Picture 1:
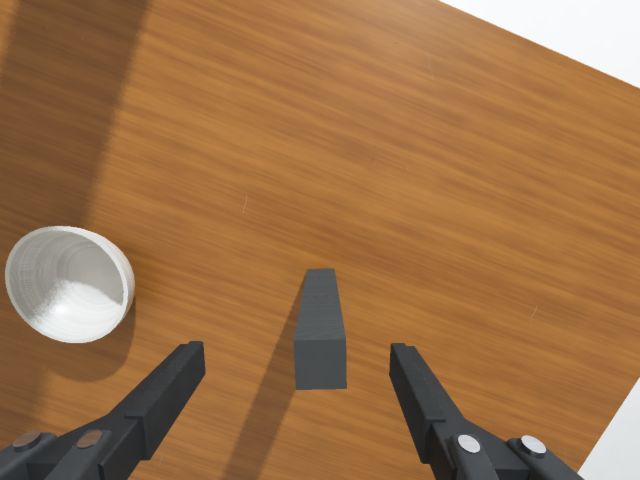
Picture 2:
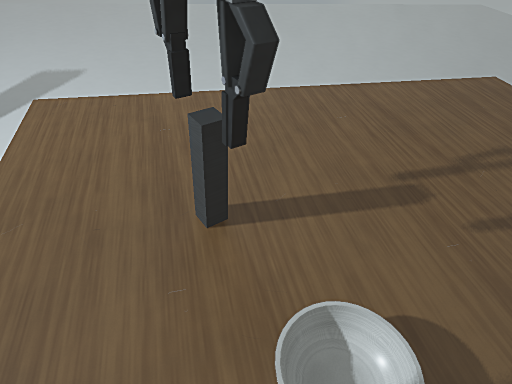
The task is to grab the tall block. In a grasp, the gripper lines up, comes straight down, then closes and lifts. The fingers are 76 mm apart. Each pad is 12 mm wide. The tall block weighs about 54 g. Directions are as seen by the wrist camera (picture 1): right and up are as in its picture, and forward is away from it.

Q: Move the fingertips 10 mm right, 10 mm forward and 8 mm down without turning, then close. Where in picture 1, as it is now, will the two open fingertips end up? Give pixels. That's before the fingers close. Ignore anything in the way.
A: (235, 366) and (405, 367)

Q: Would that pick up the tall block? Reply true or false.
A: true

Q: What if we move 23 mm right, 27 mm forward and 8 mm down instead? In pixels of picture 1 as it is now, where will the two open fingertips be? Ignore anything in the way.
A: (271, 351) and (420, 352)

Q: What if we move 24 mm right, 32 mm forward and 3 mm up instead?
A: (275, 325) and (418, 326)

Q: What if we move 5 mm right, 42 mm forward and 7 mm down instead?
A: (245, 337) and (379, 338)

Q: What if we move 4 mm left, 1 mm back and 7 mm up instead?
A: (192, 342) and (379, 343)
